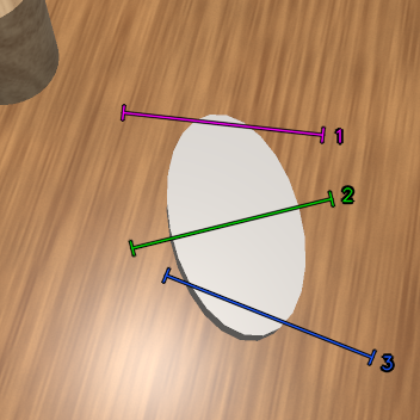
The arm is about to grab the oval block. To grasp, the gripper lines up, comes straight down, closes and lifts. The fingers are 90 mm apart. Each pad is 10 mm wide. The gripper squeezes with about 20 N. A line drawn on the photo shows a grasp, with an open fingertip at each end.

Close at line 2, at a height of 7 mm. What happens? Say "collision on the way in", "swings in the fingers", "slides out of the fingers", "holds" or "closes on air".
holds
